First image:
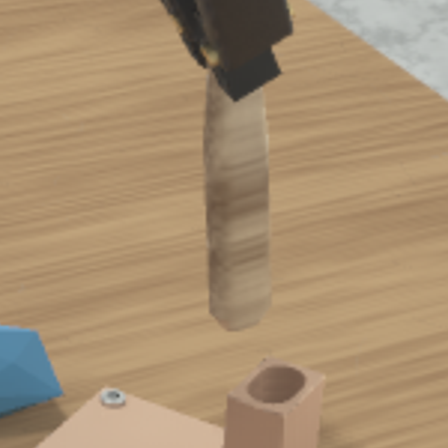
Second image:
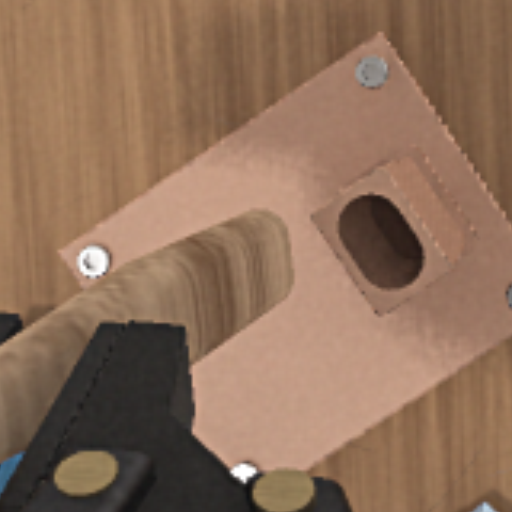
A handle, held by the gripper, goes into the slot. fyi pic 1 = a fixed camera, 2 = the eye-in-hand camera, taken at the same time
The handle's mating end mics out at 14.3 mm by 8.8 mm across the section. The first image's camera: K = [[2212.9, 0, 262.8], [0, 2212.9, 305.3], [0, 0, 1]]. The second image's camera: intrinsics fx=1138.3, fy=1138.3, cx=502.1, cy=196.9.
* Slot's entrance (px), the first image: (276, 384)
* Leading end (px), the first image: (241, 323)
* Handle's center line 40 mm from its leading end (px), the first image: (236, 152)
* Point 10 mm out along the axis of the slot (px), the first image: (280, 344)
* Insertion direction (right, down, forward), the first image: [-0.08, 0.86, 0.51]
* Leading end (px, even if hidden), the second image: (271, 252)
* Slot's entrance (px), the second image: (381, 242)
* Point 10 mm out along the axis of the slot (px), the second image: (371, 250)
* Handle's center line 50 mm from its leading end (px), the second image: (116, 340)
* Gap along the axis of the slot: 6.5 mm
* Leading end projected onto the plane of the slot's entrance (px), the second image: (281, 247)
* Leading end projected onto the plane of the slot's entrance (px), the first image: (238, 349)

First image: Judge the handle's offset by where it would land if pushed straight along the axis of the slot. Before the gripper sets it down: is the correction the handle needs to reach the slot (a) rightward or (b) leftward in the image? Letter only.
a

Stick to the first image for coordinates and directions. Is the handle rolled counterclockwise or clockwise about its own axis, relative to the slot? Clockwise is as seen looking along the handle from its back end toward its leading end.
Clockwise

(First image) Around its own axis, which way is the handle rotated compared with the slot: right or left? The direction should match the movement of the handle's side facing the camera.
Left

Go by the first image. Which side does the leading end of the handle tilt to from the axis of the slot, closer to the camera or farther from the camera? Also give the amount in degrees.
Closer, 3°

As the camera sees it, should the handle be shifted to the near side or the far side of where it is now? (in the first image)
the near side

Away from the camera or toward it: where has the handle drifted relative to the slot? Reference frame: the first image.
Away from it

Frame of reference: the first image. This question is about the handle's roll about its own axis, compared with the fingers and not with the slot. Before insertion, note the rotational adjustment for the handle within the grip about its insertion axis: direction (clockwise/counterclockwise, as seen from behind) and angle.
Clockwise, 10°

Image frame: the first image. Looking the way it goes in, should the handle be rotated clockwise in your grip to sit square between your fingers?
Yes

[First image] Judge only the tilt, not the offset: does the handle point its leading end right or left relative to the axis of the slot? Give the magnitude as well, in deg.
Right, 6°

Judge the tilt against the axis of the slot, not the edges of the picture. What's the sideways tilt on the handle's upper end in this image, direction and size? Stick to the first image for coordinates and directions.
Left, 6°
